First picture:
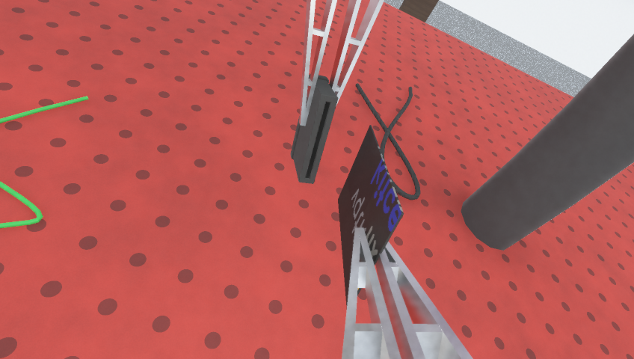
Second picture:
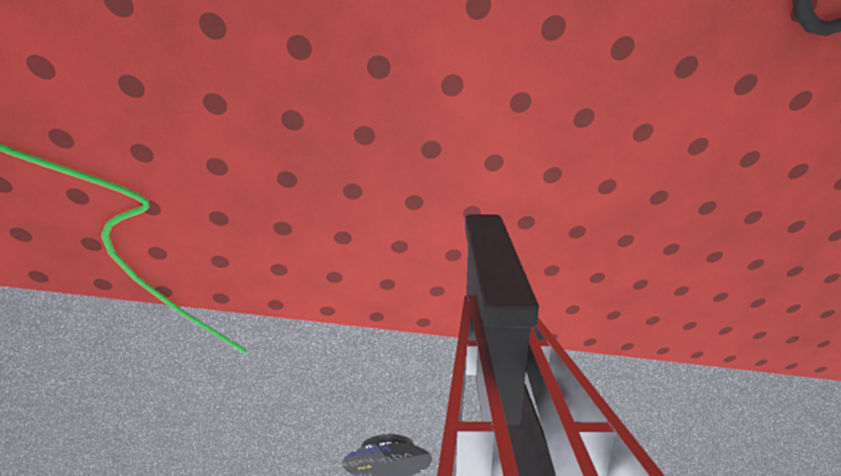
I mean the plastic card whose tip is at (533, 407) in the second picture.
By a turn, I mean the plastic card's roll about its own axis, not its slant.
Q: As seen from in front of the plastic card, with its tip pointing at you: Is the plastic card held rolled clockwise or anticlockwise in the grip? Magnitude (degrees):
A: 18 deg anticlockwise
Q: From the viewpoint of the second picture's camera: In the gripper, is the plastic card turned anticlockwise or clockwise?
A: anticlockwise
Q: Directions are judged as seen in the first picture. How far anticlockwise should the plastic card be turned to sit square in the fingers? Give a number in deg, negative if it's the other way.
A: 18
